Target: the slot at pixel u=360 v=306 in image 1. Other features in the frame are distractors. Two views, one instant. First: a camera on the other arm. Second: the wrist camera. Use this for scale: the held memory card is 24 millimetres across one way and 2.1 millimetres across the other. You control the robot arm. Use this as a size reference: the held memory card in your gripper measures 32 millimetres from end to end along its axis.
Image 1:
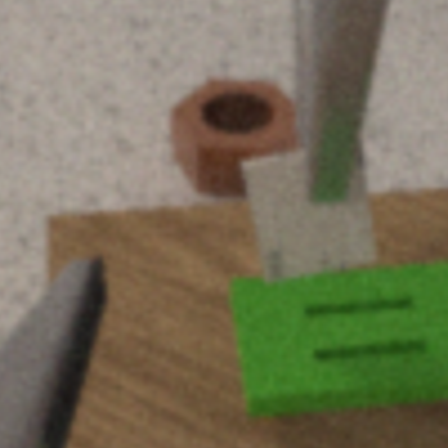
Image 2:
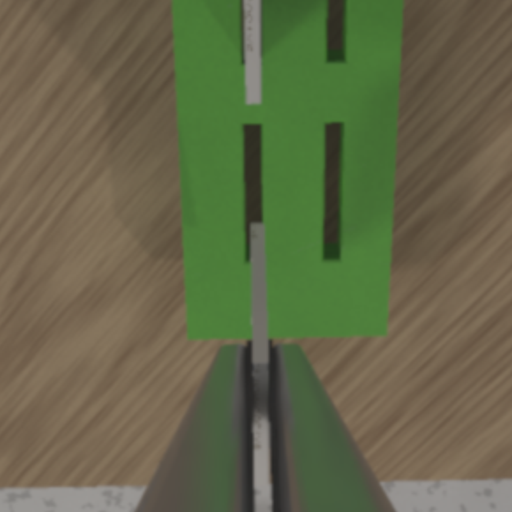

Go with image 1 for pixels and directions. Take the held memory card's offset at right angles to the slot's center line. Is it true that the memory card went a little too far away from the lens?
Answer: No
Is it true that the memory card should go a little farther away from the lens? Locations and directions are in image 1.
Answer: Yes
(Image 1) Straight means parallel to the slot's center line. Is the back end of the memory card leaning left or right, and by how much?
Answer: Left, 9°
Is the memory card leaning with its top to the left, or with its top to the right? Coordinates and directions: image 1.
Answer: Top to the left
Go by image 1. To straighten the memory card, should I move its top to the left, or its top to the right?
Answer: Top to the right
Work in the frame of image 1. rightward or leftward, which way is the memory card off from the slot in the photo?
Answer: leftward
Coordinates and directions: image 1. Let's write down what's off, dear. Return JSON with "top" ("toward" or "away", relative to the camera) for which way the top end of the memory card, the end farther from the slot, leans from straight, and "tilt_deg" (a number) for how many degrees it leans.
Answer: {"top": "toward", "tilt_deg": 2}
